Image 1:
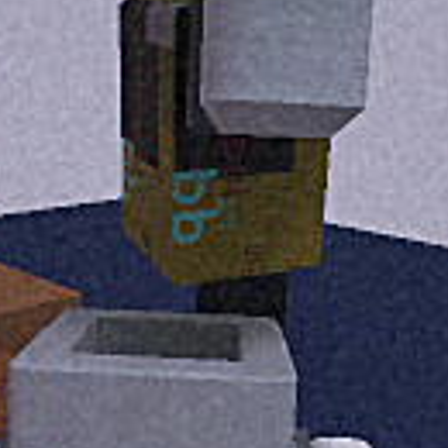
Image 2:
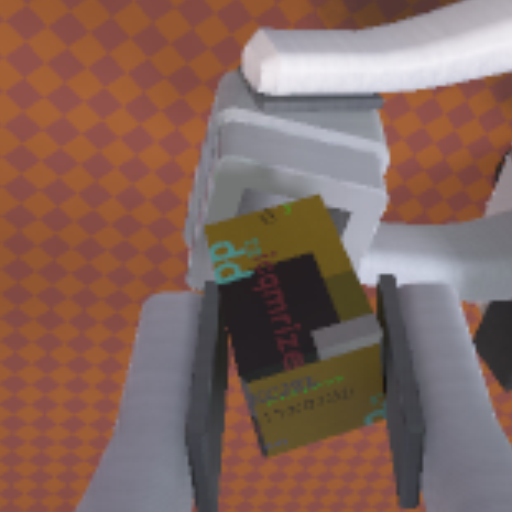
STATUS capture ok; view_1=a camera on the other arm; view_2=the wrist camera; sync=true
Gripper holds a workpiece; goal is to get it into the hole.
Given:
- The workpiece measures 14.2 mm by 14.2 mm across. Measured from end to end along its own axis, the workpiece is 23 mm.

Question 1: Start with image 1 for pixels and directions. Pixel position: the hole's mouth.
[161, 336]
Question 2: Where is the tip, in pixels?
[216, 252]
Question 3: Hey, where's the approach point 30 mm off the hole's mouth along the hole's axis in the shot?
[173, 3]
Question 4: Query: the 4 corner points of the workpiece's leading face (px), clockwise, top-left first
[131, 237], [247, 223], [309, 267], [176, 286]
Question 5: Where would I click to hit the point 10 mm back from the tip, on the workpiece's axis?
[219, 149]
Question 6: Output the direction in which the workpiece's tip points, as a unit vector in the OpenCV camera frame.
[-0.01, 0.92, 0.39]
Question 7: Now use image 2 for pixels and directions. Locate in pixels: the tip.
[270, 248]
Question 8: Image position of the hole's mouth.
[284, 242]
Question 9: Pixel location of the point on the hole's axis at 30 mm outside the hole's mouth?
[285, 428]
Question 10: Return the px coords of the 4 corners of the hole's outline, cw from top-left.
[244, 187], [352, 211], [320, 293], [218, 272]
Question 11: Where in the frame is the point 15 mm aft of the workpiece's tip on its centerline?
[301, 342]
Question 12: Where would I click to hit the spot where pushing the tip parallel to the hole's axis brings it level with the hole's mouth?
[271, 211]
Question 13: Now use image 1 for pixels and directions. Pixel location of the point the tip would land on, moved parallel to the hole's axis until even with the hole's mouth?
[212, 331]
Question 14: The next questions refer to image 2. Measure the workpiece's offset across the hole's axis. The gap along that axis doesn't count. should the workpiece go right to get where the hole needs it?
yes
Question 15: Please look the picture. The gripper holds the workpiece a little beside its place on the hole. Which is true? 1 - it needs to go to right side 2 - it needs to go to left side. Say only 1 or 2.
1
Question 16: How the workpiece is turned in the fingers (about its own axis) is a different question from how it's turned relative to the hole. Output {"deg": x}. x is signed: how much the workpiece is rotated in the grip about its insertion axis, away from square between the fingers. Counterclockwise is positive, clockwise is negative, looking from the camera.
{"deg": 6}
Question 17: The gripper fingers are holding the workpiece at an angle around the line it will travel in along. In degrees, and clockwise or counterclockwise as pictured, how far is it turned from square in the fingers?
6 degrees, counterclockwise
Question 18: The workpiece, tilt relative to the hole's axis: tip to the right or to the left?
left
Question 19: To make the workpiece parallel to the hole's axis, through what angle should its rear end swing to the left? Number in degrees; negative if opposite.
14
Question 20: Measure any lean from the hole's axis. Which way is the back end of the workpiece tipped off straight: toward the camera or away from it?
The back end is tipped away from the camera.
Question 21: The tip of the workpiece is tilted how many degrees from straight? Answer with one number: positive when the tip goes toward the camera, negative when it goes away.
+4°
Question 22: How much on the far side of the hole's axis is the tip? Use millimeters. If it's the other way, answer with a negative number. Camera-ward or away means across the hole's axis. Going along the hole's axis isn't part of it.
-5
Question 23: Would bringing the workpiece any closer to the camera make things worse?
Yes
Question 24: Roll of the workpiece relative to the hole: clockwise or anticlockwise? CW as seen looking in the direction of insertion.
anticlockwise
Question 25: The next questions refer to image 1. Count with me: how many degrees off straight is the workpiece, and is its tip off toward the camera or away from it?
14 degrees, away from the camera.
